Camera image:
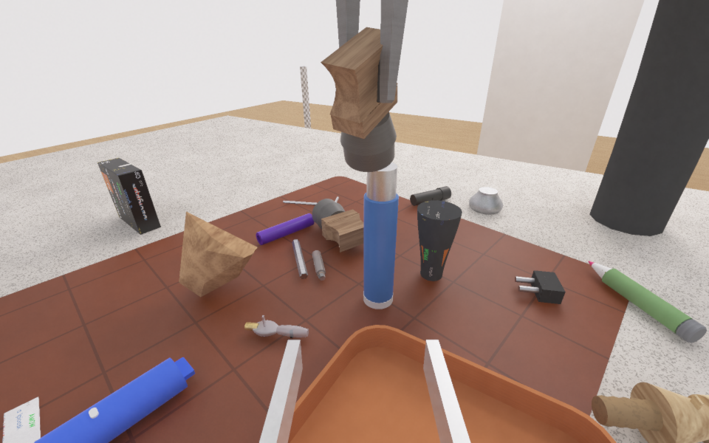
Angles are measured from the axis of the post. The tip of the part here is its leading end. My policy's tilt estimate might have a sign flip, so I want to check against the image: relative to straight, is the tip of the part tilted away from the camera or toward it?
The tip is tilted away from the camera.
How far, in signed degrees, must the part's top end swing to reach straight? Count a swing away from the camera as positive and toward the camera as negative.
+22°
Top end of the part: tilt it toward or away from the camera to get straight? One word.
away
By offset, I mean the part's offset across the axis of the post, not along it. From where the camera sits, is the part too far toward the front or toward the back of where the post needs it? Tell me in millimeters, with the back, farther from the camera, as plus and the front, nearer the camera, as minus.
-2.9 mm
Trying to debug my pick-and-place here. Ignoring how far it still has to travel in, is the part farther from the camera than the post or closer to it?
Closer
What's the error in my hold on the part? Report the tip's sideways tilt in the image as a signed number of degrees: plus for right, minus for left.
4°
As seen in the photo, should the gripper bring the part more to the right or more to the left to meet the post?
It should bring it more to the right.
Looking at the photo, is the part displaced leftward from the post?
Yes
